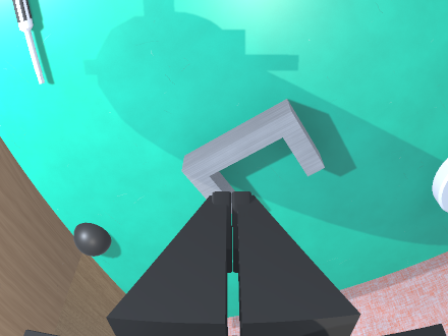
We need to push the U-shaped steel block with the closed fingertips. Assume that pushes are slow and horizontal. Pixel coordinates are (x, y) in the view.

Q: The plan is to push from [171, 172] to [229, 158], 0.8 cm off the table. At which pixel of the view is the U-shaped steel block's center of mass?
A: [248, 155]

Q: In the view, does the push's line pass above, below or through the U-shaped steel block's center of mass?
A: Through it

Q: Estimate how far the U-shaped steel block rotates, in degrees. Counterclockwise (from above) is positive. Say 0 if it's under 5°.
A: 0
